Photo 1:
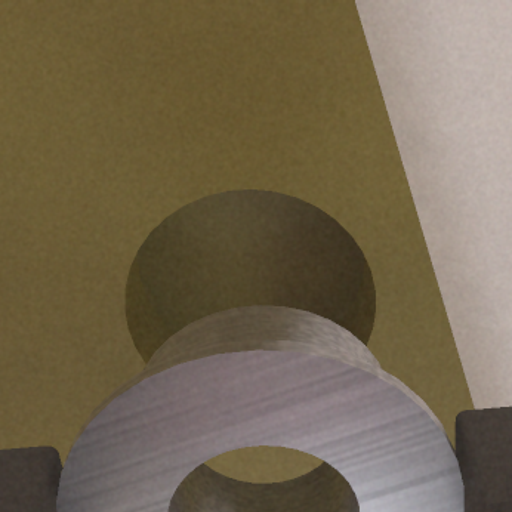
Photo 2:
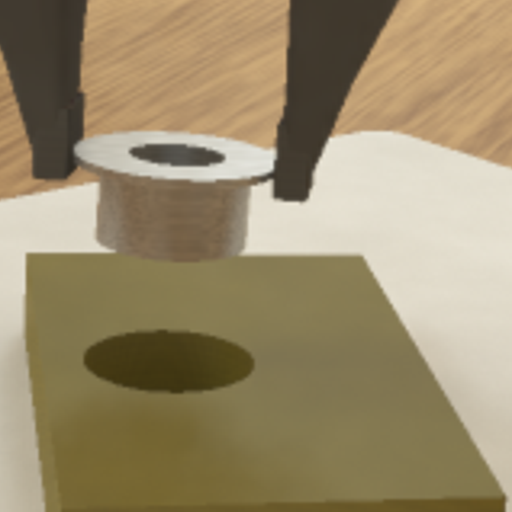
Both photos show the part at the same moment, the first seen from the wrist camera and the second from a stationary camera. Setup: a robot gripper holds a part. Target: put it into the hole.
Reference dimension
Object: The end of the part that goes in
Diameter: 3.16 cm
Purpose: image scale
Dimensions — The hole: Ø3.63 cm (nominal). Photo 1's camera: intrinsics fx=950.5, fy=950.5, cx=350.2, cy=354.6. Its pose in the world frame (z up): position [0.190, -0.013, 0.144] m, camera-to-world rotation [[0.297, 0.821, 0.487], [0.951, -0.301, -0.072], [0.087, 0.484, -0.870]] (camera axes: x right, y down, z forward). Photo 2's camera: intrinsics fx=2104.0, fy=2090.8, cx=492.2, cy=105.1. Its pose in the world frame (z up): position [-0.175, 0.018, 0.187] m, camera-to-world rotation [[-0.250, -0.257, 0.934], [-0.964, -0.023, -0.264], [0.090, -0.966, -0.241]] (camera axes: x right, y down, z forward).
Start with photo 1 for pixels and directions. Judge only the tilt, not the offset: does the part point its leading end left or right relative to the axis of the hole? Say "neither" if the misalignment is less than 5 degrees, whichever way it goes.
neither
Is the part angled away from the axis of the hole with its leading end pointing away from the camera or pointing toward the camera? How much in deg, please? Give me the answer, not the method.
toward, 3 degrees
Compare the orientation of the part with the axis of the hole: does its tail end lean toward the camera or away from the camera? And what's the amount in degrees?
away, 3 degrees
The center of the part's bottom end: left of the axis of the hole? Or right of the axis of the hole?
right
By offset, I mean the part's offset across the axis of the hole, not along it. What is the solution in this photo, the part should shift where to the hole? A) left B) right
A
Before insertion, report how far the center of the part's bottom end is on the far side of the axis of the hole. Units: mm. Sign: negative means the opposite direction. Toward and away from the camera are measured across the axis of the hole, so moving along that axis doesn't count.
+2.0
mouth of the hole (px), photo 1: (252, 309)
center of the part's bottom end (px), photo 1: (264, 418)
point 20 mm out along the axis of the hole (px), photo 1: (251, 378)
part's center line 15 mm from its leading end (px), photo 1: (264, 499)
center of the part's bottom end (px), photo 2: (171, 240)
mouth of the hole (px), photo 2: (169, 360)
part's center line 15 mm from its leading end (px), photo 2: (176, 172)
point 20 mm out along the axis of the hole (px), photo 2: (174, 272)
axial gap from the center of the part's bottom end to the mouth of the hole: 26.2 mm
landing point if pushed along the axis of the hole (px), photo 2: (164, 356)
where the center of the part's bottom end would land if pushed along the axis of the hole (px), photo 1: (262, 321)
